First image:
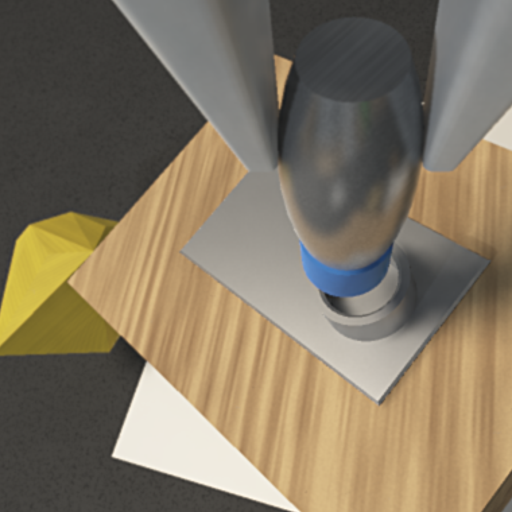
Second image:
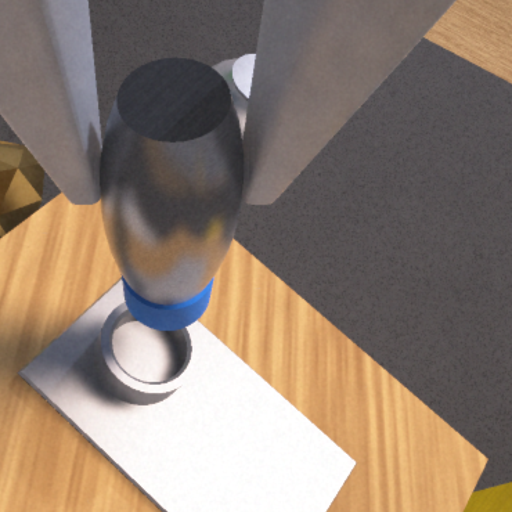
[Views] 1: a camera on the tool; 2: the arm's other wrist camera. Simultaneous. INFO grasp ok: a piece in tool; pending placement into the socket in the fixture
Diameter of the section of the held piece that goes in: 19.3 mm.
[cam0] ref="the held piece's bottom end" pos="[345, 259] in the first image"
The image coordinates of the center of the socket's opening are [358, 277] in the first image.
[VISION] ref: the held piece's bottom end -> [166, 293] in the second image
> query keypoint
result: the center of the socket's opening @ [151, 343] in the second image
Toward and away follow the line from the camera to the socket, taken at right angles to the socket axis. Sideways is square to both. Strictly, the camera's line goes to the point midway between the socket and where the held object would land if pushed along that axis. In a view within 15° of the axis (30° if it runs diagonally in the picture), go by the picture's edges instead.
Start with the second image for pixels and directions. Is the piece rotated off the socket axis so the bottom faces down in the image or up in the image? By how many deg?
Down, 1 degree
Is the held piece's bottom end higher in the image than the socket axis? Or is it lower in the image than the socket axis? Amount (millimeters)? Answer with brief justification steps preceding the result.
Bottom at [166, 293], socket at [151, 343]
Gap along the axis ≈ 19.0 mm
Pushed straight in, it lands at [145, 326]
Its miss has a component of 16.9 px up in the image
Scale that way ≈ 3.59 px/mm
Offset = 16.9 / 3.59 = 4.7 mm
Final answer: Higher, 4.7 mm
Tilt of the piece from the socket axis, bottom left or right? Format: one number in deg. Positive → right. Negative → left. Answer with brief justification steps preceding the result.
Bottom at [166, 293]
50 mm back along its center line: [172, 126]
If it were straight, that would be at [268, 135]
The difference has a component of 92.1 px left
At about 6.82 px/mm, that's 92.1 / 6.82 = 13.5 mm
Its back end leans asin(13.5 / 50) = 16° that way, so its bottom points right
Final answer: 16
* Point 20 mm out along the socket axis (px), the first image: [338, 239]
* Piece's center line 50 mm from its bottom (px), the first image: [351, 87]
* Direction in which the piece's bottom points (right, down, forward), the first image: [0.06, 0.40, 0.92]
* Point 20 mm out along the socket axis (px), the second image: [174, 311]
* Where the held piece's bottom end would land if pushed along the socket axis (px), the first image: [365, 293]
